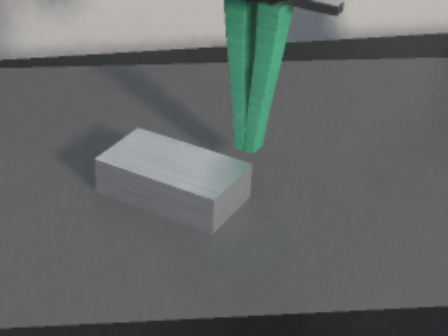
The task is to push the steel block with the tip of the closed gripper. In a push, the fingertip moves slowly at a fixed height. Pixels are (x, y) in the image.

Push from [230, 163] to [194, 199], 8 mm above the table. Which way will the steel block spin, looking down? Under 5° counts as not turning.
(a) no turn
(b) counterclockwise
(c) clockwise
c
